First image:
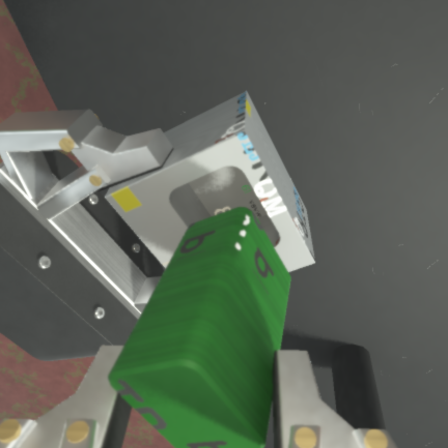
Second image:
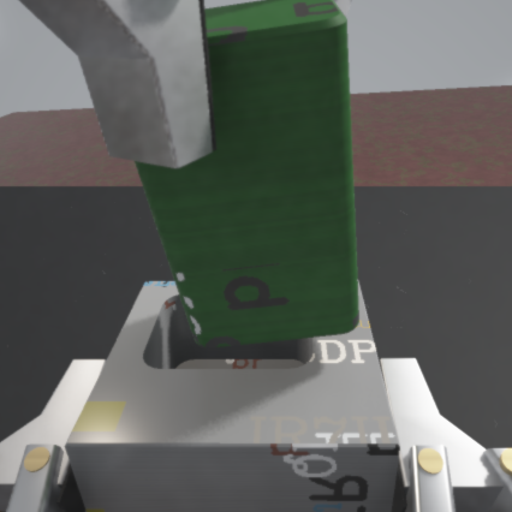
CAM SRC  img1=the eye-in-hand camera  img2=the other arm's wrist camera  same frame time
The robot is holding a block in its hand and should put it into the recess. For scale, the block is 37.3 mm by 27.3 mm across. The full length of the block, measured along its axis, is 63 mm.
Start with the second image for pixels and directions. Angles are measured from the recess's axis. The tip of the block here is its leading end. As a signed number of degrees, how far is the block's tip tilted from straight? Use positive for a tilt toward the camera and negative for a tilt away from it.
-7°
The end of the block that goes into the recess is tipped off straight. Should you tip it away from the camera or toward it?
toward
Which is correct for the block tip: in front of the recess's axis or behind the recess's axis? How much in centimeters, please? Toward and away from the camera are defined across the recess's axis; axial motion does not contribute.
0.10 cm in front
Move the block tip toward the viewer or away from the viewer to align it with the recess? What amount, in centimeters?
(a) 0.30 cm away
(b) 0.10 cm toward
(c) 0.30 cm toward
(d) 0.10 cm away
d
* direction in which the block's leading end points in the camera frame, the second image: [0.13, 0.81, 0.57]
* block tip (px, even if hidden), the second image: (275, 300)
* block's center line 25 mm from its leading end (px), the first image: (224, 303)
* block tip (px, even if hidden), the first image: (240, 254)
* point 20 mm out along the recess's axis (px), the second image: (225, 256)
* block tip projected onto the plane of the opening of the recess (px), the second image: (276, 326)
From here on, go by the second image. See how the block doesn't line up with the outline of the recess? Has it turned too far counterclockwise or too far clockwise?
counterclockwise
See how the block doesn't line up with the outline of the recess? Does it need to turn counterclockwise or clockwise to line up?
clockwise
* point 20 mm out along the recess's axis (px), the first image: (223, 255)
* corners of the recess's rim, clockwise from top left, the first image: (162, 194), (237, 160), (285, 243), (218, 268)
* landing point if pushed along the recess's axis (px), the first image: (240, 241)
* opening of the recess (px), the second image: (231, 326)
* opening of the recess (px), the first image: (226, 220)
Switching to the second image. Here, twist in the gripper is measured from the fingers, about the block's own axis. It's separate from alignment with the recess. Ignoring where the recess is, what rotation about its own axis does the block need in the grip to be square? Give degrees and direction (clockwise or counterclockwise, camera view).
29° clockwise
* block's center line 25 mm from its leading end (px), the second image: (259, 214)
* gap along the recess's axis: 0.76 cm
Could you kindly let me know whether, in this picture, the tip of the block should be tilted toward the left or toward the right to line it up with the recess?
The tip should be tilted toward the left.
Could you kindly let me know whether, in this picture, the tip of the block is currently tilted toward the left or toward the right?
The tip is tilted toward the right.
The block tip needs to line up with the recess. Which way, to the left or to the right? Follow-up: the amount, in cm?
1.10 cm left
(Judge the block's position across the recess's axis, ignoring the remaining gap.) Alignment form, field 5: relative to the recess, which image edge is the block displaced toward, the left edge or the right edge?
Right edge
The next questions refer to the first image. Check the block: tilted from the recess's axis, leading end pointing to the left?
no
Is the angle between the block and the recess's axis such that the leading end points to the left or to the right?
right
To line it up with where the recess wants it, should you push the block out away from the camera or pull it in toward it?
Pull in
